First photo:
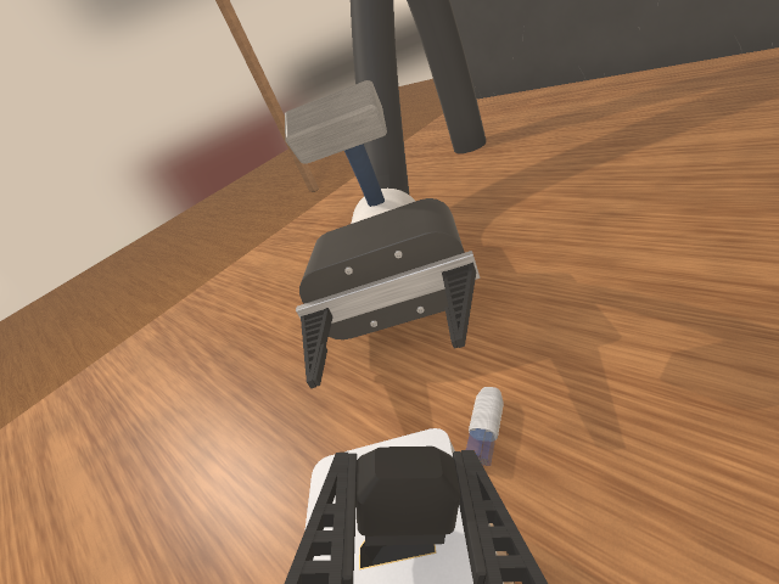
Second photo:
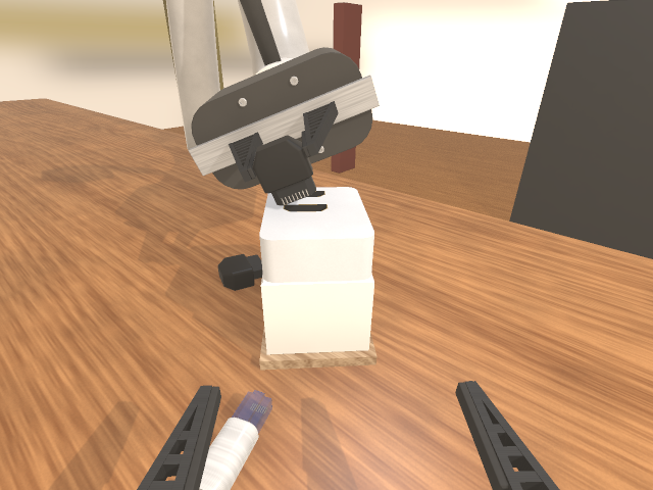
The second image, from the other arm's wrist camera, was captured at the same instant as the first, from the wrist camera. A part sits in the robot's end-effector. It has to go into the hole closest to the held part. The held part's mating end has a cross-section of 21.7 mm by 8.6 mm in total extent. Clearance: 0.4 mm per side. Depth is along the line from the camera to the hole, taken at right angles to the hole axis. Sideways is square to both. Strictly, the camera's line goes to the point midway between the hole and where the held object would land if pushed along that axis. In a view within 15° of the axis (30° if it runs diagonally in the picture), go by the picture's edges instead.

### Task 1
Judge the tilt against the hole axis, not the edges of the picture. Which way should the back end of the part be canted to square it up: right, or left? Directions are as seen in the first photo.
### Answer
It should be canted left.
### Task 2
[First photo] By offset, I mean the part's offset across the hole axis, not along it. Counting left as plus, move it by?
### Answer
4 mm
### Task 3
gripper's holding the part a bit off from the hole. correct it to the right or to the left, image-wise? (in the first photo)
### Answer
to the left
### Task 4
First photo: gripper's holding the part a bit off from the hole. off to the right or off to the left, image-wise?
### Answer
to the right
